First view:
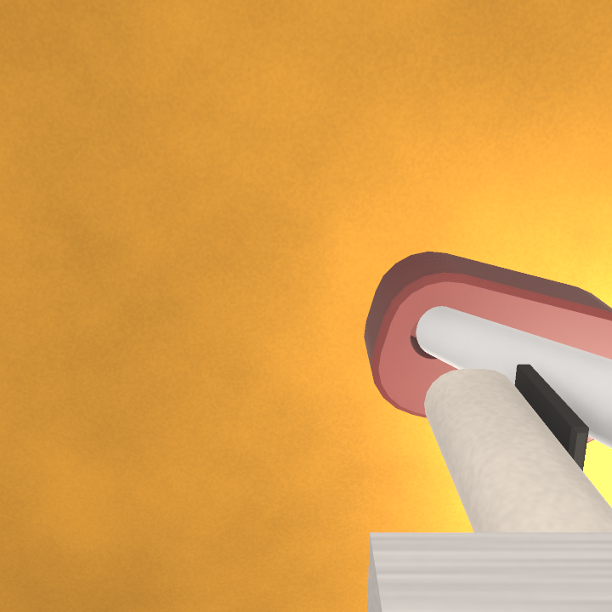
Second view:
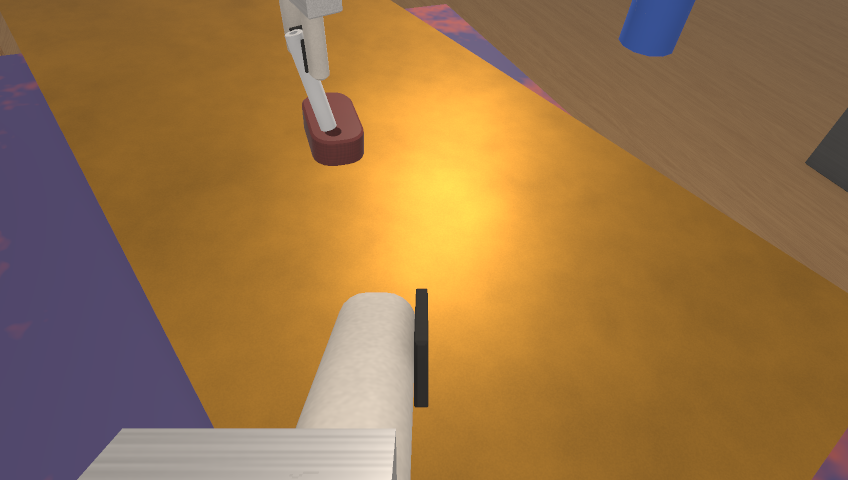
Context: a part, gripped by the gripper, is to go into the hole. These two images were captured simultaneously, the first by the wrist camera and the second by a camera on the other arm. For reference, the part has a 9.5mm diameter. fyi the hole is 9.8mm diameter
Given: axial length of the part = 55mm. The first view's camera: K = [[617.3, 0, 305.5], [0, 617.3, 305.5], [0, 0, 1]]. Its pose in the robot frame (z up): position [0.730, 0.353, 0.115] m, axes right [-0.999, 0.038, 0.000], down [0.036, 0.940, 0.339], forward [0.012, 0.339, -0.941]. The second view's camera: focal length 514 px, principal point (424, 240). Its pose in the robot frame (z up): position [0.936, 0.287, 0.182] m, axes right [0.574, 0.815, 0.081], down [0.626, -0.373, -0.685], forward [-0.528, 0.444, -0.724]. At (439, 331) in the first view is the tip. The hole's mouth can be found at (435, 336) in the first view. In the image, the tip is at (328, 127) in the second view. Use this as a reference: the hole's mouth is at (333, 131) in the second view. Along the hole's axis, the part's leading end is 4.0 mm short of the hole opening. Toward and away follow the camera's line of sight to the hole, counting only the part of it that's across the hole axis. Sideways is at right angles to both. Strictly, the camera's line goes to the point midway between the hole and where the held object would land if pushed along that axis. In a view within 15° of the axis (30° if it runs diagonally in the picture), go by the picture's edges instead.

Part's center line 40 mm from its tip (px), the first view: (577, 388)
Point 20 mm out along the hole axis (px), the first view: (458, 382)
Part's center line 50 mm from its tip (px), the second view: (296, 42)
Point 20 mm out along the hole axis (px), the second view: (331, 101)
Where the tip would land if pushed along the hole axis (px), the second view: (328, 132)
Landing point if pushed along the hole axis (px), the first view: (435, 323)
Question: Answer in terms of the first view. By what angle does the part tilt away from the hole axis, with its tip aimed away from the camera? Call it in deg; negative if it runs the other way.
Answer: 4
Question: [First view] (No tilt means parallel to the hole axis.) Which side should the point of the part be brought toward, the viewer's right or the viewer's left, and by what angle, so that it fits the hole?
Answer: The viewer's right, 17°
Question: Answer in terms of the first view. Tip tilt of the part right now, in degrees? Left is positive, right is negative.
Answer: +17°
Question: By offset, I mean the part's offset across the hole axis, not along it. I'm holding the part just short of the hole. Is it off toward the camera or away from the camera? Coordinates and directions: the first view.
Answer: It's off toward the camera.
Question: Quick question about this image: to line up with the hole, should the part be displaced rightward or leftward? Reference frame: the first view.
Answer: It should be displaced leftward.
